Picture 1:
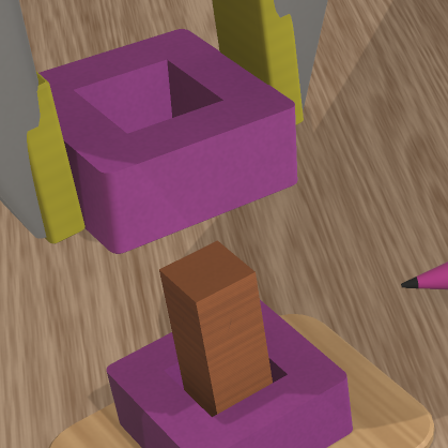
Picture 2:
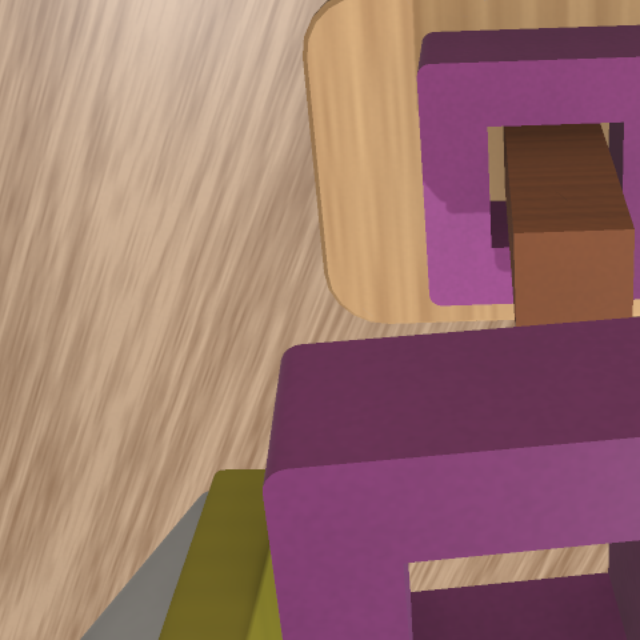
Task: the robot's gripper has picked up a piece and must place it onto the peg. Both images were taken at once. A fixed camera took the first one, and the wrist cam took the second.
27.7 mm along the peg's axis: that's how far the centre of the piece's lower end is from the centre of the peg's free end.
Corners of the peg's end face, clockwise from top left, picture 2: [513, 233], [634, 229], [632, 333], [516, 337]
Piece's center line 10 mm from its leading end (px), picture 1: [150, 119]
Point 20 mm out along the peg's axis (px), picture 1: [190, 180]
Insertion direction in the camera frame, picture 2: [-0.01, -0.36, 0.93]
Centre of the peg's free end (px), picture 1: [207, 270]
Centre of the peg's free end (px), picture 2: [574, 284]
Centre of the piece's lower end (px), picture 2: [507, 502]
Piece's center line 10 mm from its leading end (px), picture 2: [524, 596]
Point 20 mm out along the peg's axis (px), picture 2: [595, 398]
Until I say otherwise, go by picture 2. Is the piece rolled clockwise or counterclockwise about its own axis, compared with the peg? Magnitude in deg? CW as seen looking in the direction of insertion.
0°
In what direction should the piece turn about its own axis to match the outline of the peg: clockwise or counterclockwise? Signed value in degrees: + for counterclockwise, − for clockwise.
0
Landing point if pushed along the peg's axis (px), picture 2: [499, 323]
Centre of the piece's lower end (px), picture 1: [155, 172]
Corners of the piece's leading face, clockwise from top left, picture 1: [12, 162], [190, 101], [301, 183], [115, 257]
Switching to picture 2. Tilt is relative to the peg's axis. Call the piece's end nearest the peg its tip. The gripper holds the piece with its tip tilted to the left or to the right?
The tip is tilted to the left.
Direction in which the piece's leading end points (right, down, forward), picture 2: [-0.10, -0.36, 0.93]
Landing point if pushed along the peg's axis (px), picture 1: [181, 302]
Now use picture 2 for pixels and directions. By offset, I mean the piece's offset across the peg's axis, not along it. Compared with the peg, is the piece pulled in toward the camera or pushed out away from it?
Pushed out
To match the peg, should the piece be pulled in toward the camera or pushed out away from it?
Pulled in
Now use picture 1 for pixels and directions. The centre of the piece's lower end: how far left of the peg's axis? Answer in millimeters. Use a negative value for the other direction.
5.4
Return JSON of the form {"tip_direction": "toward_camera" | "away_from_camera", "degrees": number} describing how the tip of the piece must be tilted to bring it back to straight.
{"tip_direction": "away_from_camera", "degrees": 2}
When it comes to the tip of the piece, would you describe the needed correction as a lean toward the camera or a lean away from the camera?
Away
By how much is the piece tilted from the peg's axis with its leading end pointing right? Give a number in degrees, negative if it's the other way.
-5
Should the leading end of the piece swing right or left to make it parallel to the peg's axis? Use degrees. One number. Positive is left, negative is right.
-5
